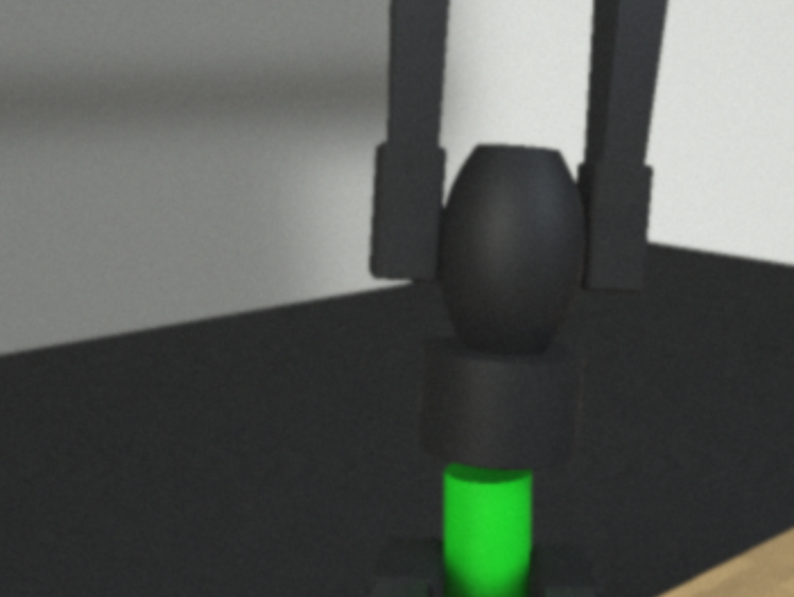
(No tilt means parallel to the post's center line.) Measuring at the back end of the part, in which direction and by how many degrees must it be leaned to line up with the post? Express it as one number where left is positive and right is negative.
+3°

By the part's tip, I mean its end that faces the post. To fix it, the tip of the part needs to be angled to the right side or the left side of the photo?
It needs to be angled to the right side.

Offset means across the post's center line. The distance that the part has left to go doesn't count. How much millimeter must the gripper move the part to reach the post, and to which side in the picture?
1.3 mm to the left

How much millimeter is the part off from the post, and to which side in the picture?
1.3 mm to the right

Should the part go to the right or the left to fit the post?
It should go to the left.
